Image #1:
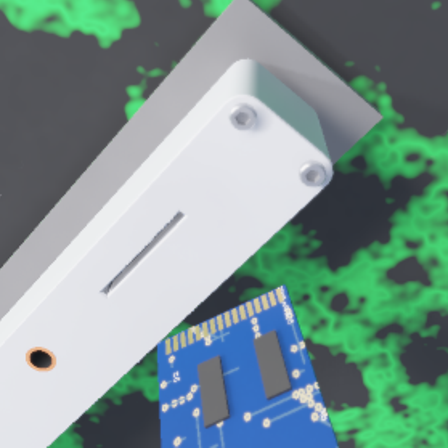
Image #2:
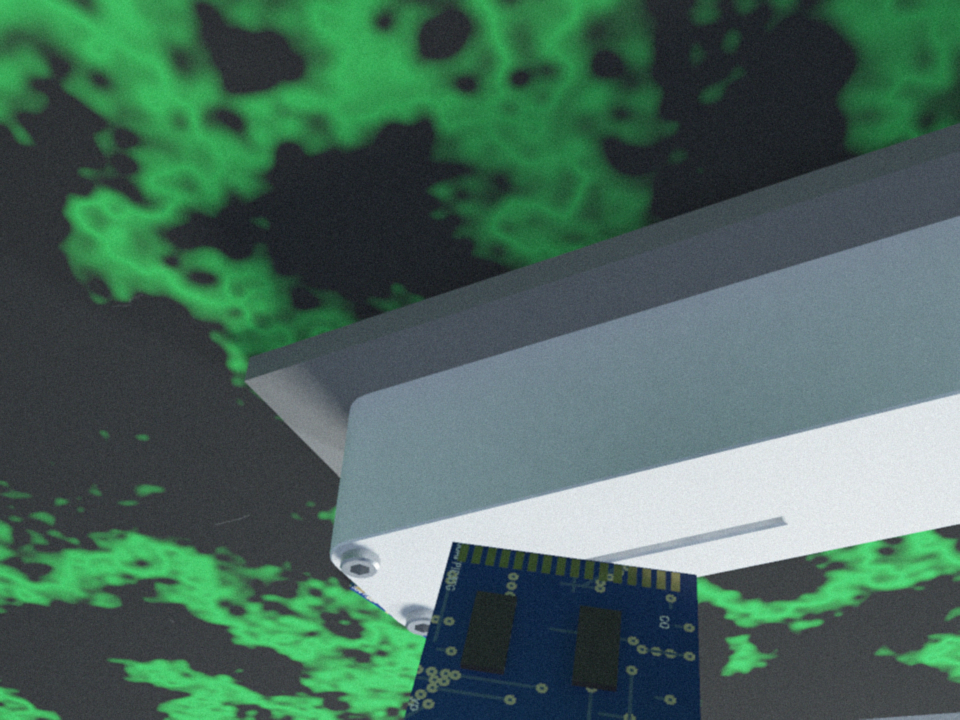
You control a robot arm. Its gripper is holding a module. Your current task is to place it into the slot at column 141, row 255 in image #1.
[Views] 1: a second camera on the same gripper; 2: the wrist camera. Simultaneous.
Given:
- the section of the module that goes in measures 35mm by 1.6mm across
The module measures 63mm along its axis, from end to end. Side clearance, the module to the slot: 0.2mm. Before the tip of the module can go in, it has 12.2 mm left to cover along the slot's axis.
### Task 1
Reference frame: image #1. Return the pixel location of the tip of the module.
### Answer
(221, 315)
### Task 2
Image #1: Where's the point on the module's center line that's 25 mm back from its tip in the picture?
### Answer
(242, 430)
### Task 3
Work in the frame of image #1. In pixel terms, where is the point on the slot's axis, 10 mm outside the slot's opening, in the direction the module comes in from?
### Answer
(132, 283)
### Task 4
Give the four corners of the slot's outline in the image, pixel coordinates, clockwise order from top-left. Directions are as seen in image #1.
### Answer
(179, 212), (185, 216), (106, 296), (101, 292)
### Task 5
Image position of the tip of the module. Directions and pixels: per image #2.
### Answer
(572, 560)
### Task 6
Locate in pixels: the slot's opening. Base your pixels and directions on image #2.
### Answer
(674, 544)
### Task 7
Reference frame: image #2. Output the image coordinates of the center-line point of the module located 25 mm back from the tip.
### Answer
(554, 704)
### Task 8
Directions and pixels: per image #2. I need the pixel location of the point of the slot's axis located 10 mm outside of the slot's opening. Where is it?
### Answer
(681, 600)
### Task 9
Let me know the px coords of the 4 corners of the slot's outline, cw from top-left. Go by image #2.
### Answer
(570, 563), (781, 517), (784, 524), (574, 569)
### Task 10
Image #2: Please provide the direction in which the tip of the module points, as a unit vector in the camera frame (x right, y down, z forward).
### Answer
[0.16, -0.53, 0.83]
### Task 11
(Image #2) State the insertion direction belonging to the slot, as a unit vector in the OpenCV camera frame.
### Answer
[0.02, -0.75, 0.67]
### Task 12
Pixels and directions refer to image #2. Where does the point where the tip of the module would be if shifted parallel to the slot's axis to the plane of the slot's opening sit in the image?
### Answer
(569, 489)
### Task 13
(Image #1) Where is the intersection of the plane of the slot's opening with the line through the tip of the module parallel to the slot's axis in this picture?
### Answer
(225, 279)
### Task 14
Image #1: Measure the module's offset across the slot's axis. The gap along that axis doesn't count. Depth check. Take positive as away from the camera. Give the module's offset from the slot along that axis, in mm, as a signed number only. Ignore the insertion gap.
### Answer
+1.6
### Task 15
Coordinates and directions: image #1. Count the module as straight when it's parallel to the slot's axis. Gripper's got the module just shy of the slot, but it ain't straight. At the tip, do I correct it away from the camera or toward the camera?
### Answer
Away
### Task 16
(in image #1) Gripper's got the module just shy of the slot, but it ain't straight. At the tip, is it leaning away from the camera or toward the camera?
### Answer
Toward
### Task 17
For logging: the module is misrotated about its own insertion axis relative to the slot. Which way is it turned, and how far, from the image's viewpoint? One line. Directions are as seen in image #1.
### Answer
clockwise 25 degrees
